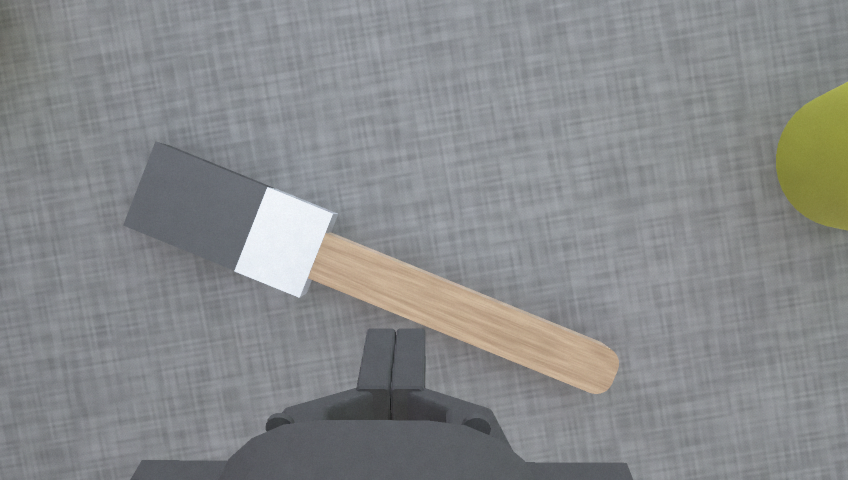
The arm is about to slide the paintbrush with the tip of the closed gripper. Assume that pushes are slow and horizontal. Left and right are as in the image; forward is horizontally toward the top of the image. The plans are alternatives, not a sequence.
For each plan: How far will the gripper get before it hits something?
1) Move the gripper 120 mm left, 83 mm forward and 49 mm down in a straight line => All the way
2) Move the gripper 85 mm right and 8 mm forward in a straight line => All the way
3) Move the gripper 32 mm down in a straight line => All the way
